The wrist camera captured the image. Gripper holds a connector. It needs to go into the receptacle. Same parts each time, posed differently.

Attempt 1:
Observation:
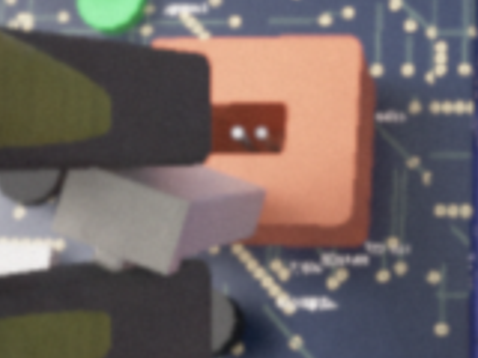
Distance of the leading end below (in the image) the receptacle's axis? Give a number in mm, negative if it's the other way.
8

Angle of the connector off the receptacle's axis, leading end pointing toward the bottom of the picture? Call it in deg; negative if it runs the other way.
-17

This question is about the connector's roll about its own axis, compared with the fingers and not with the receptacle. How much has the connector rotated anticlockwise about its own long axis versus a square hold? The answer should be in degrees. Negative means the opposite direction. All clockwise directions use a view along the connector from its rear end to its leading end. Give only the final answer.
-19

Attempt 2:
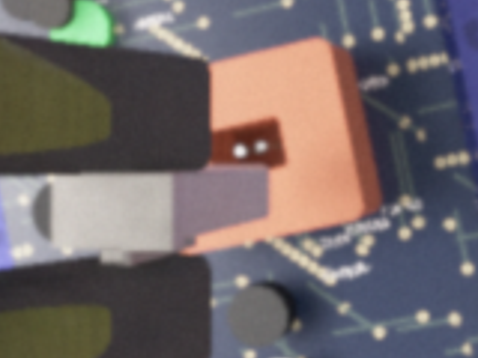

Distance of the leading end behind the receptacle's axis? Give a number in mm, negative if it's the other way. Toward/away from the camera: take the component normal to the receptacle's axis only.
-2

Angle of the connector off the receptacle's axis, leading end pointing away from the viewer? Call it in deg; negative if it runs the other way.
-2

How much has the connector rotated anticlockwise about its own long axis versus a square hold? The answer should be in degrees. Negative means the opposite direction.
0

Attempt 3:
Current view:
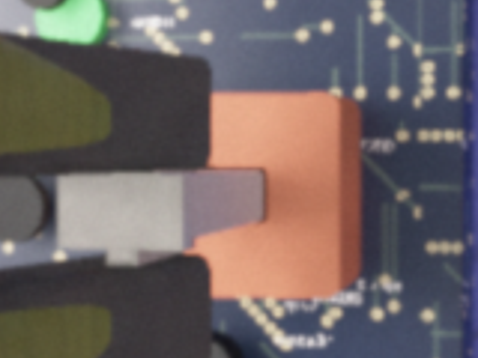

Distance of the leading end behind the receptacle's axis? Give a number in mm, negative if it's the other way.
0

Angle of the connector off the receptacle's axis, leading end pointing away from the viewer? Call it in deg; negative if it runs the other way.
0

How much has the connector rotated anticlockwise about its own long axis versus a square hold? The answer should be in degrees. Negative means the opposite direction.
0

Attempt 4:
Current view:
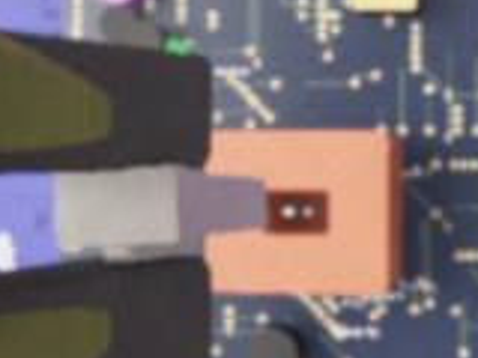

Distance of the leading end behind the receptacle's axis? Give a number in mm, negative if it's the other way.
0

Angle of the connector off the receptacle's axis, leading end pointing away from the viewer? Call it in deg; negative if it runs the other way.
-1

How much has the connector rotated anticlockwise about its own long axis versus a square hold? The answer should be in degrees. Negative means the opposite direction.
4
